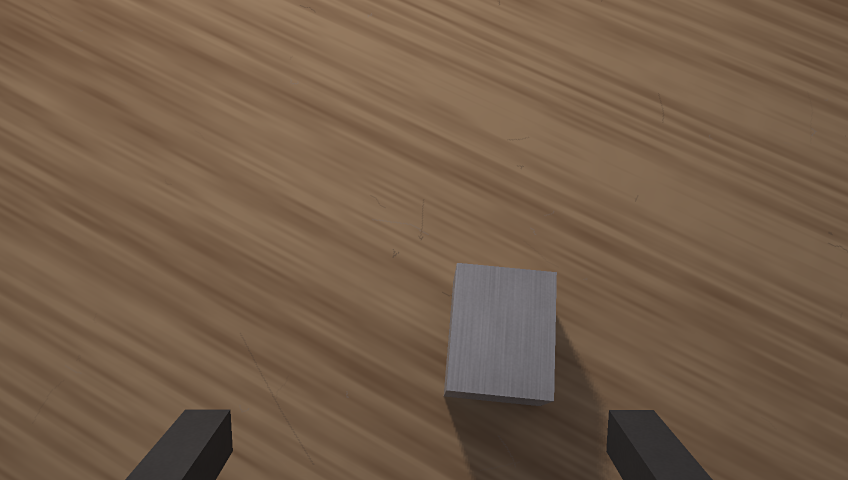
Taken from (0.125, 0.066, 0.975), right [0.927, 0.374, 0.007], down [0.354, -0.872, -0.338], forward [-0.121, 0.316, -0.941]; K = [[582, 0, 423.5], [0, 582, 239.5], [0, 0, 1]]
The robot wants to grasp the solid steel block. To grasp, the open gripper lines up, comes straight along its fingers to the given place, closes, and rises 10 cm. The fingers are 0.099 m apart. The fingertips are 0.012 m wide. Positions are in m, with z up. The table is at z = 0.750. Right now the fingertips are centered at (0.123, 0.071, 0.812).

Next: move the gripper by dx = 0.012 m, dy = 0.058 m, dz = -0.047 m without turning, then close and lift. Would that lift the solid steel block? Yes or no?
Yes

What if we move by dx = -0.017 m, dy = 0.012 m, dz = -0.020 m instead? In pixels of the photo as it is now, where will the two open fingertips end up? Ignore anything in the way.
(222, 370) and (543, 371)

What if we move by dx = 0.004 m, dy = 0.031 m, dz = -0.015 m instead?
(309, 335) and (632, 336)

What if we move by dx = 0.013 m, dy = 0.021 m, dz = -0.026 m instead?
(325, 382) and (638, 382)

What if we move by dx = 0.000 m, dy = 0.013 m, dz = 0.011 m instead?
(244, 378) and (632, 378)
